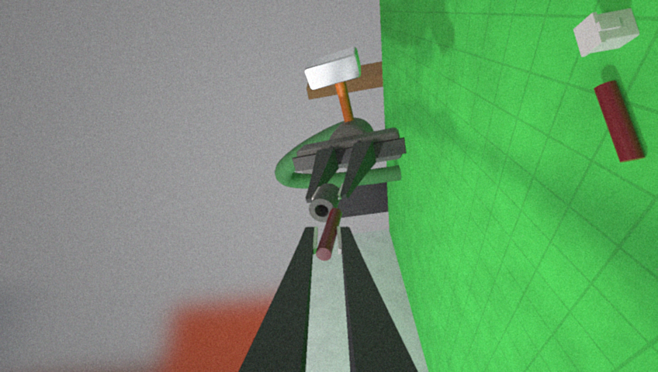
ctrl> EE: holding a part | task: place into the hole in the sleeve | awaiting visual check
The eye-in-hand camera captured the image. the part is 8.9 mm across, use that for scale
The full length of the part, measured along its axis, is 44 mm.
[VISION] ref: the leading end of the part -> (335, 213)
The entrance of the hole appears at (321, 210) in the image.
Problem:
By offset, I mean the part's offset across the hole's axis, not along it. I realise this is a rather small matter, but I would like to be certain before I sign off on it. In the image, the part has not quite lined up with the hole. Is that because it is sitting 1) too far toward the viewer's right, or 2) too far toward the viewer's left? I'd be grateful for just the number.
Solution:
1

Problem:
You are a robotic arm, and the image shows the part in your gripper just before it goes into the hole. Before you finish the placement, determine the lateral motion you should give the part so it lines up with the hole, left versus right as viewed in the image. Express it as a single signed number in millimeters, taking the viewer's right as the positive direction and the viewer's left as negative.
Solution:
-10.0 mm

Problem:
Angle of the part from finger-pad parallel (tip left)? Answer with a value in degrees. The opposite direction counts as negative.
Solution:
-10.8
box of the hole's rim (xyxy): [314, 204, 328, 217]
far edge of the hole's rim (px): (319, 216)
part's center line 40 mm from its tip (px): (324, 249)
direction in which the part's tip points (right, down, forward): [0.18, -0.41, 0.89]
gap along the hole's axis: 1.2 mm
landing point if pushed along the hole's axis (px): (336, 212)
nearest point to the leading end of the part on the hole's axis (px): (321, 211)
